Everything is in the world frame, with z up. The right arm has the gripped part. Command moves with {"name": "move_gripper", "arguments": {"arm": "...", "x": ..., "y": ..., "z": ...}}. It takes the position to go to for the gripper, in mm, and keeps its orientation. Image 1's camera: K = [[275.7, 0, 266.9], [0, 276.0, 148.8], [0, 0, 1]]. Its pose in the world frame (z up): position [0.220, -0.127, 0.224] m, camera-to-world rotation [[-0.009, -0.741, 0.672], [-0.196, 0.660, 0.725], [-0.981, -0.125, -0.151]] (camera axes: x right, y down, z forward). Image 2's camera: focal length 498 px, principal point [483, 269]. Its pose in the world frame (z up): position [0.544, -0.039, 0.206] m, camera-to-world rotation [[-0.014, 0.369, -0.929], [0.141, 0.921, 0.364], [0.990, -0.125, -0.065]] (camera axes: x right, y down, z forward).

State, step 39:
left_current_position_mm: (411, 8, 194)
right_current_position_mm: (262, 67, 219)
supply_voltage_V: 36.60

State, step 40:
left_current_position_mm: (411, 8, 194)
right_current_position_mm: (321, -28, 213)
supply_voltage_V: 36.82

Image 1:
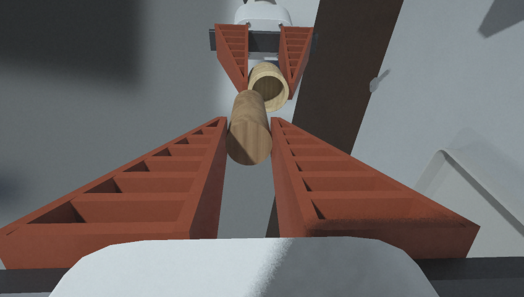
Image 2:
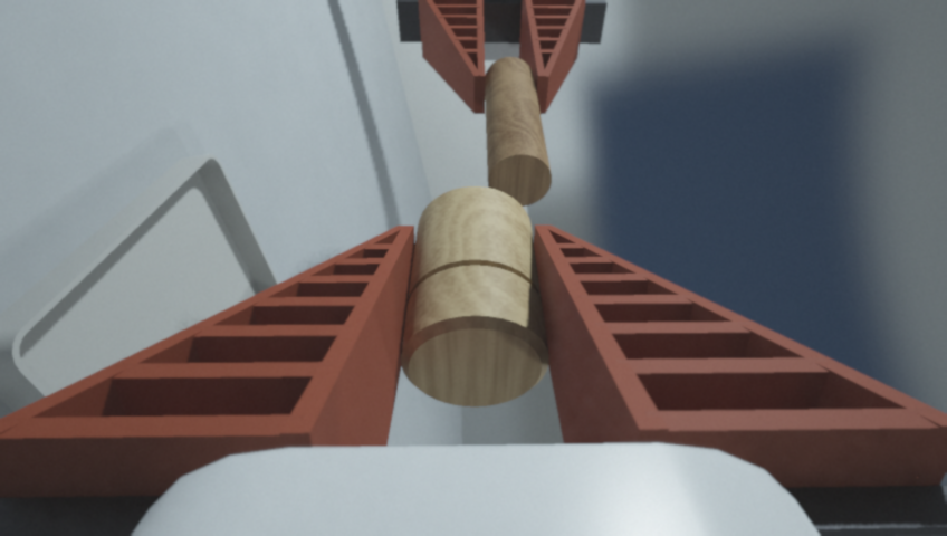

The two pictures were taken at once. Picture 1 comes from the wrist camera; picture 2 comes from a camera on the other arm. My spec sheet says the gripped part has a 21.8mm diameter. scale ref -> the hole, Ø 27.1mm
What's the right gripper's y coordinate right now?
-28

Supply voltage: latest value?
36.82 V
